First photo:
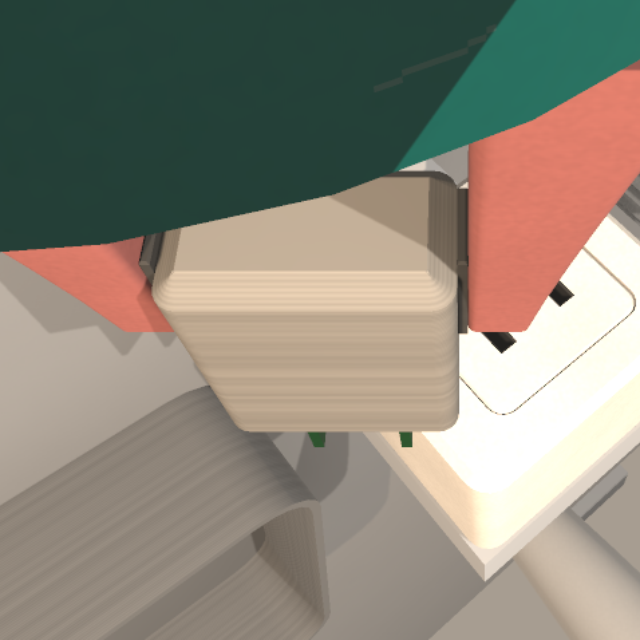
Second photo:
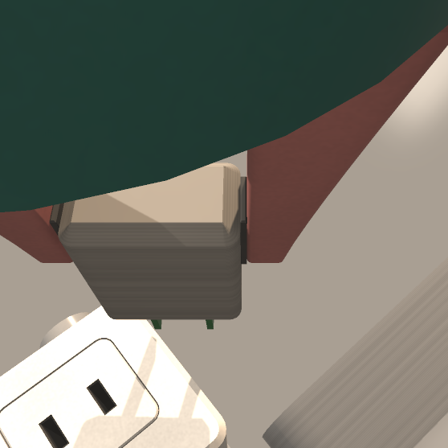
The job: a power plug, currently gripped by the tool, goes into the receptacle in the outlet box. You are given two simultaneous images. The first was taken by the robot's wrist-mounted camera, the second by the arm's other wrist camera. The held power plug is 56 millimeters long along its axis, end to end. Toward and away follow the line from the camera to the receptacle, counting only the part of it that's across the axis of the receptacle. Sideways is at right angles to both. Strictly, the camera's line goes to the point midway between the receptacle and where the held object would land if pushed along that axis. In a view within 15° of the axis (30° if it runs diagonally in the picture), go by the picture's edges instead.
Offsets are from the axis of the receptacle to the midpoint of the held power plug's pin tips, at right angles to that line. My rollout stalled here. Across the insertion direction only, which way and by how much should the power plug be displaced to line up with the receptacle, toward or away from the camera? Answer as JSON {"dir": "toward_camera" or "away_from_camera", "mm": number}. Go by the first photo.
{"dir": "away_from_camera", "mm": 19.4}
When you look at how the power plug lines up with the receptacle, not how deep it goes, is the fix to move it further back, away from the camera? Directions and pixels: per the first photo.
Yes
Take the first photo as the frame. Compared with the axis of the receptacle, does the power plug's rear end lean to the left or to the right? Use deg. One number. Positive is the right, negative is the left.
1
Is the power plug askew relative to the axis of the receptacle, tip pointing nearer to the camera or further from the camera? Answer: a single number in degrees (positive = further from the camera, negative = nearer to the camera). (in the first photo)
-1
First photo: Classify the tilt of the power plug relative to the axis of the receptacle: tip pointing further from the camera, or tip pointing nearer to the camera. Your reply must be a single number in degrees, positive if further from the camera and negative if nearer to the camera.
-1
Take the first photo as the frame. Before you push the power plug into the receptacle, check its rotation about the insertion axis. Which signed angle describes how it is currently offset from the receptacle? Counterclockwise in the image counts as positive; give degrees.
-40°
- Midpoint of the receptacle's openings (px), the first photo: (521, 306)
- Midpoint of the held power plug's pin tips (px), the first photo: (364, 427)
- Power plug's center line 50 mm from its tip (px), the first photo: (315, 256)
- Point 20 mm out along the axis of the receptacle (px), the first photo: (526, 246)
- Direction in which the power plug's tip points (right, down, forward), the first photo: [0.00, 0.50, 0.86]
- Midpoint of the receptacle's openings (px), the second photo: (78, 414)
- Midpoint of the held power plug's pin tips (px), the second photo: (185, 317)
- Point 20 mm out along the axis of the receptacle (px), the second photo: (53, 394)
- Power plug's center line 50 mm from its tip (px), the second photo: (155, 214)
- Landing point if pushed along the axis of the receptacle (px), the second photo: (186, 324)
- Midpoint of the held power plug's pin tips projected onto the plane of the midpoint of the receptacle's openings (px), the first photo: (368, 437)
